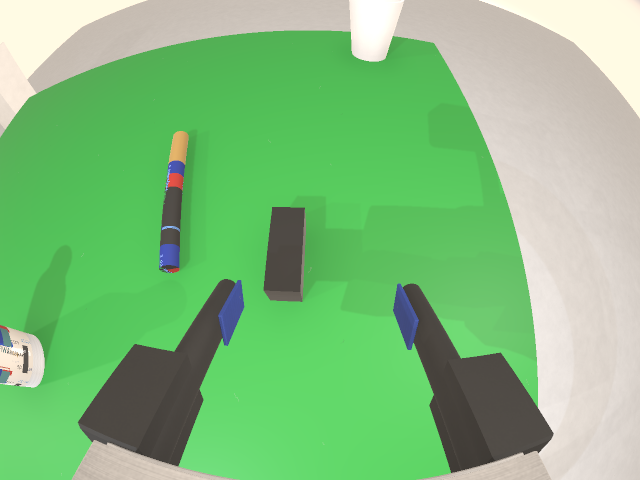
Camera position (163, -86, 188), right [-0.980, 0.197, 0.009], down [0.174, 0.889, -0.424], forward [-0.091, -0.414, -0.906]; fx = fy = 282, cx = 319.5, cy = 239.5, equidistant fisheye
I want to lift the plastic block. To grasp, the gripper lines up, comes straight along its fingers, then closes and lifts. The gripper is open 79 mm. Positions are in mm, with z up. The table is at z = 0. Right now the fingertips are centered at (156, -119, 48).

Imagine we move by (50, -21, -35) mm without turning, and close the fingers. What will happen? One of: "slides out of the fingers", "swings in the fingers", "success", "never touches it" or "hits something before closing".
hits something before closing

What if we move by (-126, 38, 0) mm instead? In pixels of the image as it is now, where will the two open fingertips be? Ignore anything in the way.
(481, 310) and (568, 301)
